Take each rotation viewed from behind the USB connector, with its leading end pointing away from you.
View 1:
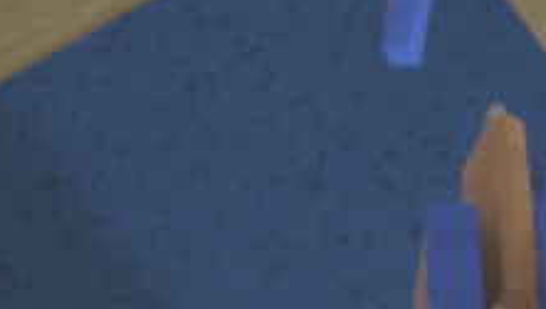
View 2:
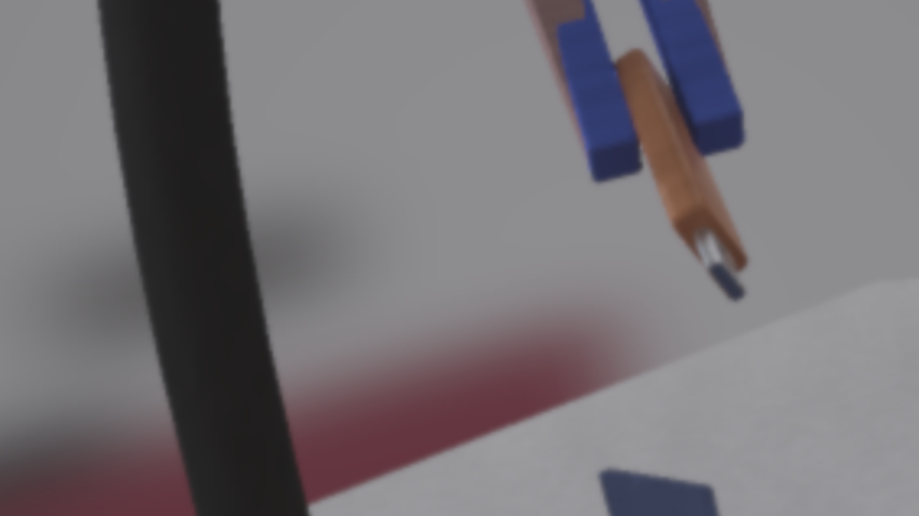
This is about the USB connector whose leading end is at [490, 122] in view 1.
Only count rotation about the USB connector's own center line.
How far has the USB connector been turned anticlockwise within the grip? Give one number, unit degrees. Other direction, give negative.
-23
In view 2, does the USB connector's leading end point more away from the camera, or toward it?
toward
